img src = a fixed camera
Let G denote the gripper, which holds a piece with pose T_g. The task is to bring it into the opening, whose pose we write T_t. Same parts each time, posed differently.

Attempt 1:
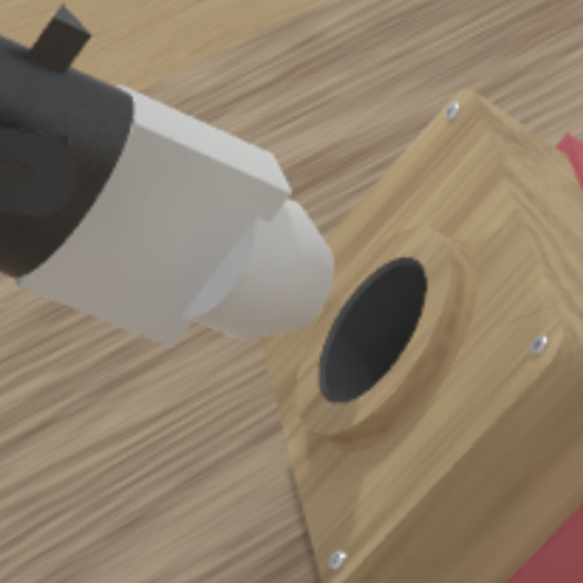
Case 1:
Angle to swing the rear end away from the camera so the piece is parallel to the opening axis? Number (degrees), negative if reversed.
8
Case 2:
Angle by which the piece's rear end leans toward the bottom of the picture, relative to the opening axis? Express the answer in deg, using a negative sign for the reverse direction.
7
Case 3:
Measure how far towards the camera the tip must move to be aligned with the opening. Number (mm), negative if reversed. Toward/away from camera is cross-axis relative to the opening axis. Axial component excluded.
0
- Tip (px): [302, 286]
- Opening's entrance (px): [371, 330]

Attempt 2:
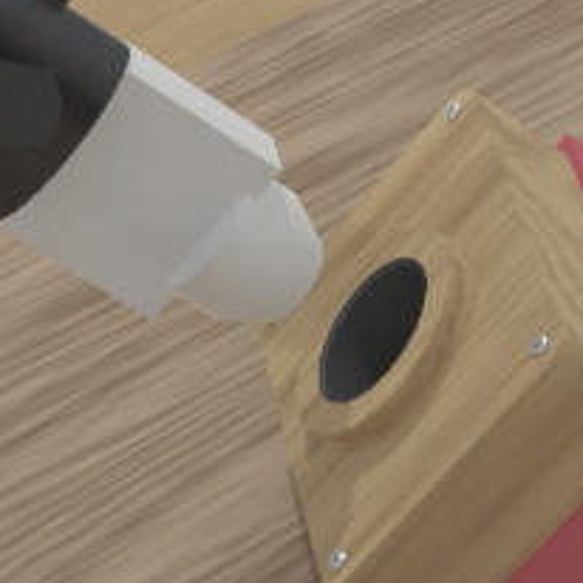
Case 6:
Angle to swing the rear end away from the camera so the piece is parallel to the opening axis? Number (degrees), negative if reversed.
0
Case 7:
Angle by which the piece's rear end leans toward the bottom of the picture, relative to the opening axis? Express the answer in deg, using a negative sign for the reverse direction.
0
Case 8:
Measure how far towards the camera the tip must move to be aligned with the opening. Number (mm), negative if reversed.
0
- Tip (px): [291, 279]
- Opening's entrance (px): [371, 330]

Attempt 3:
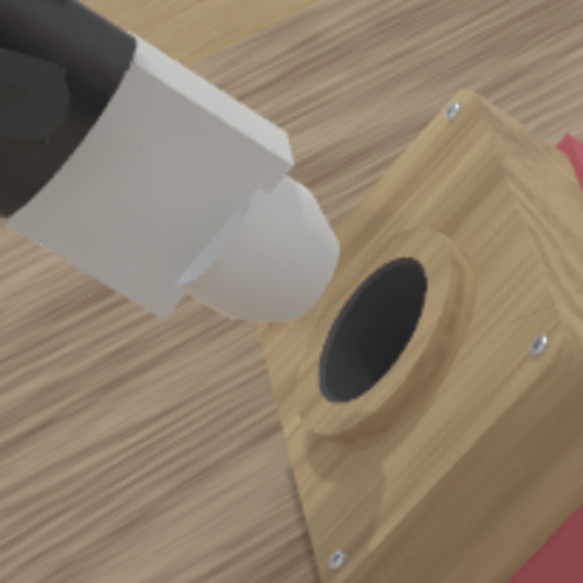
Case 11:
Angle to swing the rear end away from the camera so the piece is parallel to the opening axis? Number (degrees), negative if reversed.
-3
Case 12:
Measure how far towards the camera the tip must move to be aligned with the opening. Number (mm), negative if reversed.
-13
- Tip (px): [308, 279]
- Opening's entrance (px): [371, 330]
